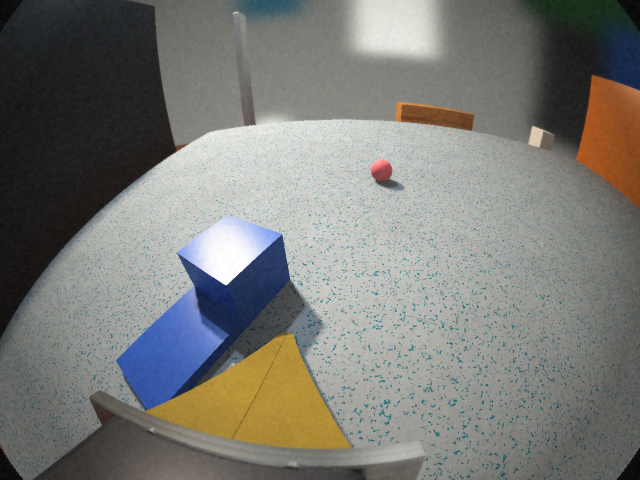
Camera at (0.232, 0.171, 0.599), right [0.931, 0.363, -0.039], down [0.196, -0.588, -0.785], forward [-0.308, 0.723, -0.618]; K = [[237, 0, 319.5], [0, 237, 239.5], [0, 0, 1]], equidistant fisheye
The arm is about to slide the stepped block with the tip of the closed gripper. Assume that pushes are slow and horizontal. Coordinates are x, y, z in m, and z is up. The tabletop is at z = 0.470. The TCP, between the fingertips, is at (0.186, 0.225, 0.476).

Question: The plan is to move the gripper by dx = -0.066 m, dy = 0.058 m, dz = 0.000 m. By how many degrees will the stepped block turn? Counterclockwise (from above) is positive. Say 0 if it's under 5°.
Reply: 36

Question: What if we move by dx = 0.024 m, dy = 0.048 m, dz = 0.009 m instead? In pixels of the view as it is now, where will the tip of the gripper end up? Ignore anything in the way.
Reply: (352, 279)

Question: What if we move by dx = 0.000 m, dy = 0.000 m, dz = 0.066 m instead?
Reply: (263, 250)

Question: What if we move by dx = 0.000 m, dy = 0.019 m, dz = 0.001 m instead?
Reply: (300, 311)
